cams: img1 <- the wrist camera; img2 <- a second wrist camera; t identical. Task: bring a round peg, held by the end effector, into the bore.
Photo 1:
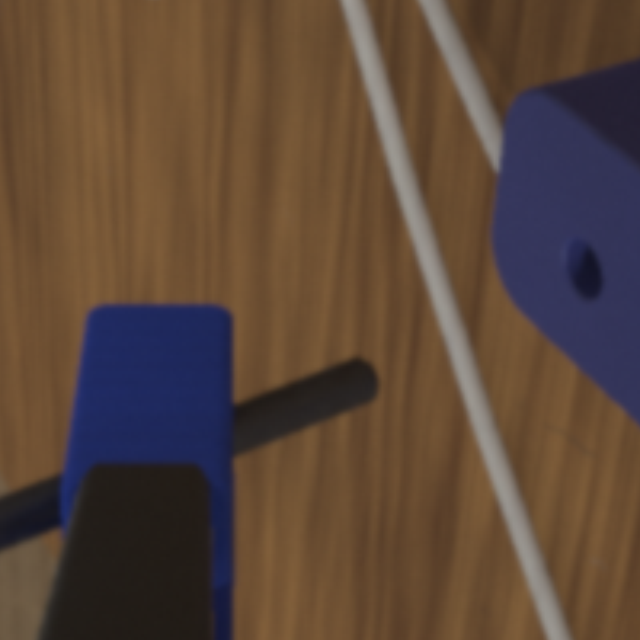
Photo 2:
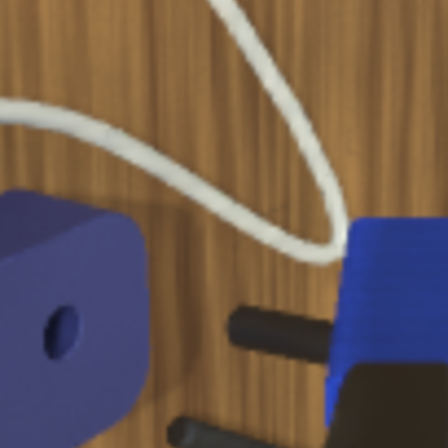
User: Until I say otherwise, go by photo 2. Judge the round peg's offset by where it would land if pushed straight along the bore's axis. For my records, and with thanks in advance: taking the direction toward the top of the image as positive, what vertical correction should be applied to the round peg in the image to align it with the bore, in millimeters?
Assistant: -5.4 mm

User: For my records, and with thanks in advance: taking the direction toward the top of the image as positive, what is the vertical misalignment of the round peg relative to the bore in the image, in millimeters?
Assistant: +5.4 mm

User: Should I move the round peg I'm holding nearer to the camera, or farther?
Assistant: I should move it farther.
